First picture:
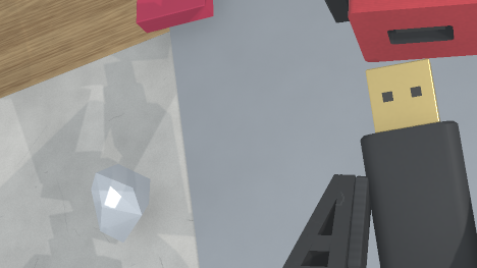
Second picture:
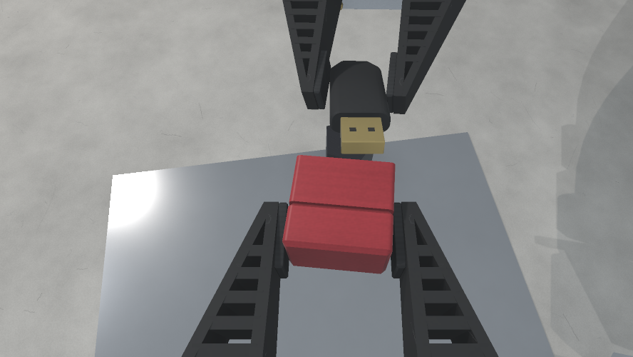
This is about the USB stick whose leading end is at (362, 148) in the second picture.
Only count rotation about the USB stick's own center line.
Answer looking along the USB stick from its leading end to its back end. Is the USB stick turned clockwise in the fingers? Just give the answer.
yes
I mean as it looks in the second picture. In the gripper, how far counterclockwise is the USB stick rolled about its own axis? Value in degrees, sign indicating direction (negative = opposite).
-4.4
